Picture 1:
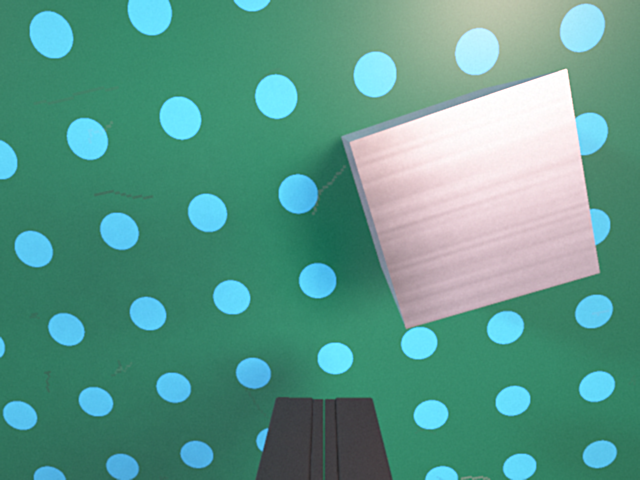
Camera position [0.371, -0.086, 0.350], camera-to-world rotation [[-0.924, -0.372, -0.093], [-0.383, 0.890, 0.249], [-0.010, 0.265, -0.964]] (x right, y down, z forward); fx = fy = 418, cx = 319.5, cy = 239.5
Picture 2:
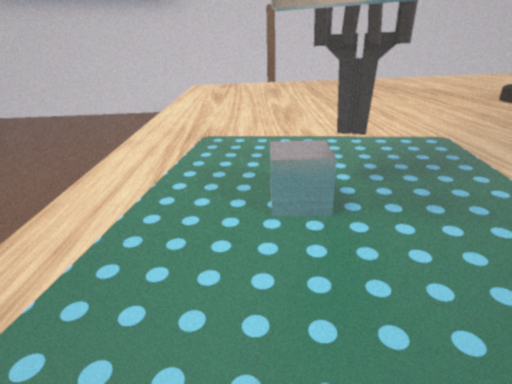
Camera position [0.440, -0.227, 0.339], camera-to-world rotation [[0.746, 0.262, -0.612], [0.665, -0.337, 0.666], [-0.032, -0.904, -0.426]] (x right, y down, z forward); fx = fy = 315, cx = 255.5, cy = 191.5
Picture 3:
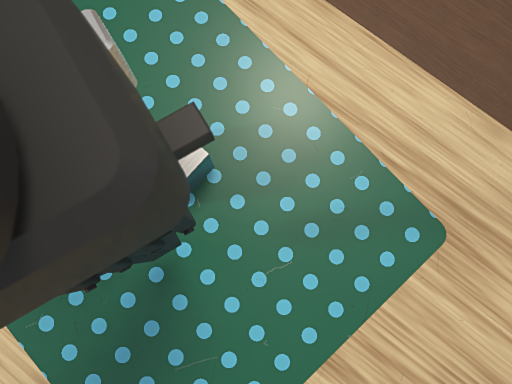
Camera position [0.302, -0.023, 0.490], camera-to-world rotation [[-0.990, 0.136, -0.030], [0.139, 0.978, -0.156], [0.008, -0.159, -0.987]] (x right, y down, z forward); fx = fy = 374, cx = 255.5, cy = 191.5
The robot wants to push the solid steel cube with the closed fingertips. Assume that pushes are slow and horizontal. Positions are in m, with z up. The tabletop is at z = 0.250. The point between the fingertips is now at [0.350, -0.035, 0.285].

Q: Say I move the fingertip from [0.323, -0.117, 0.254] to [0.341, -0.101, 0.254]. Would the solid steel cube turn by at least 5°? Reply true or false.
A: true
